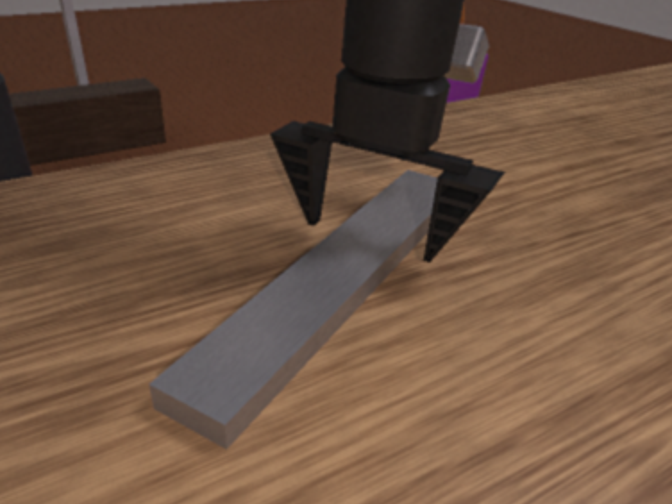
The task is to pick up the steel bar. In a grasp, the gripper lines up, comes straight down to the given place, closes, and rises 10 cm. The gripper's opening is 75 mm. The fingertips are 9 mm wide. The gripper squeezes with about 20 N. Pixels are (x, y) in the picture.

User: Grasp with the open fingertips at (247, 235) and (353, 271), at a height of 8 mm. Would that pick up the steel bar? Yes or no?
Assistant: No
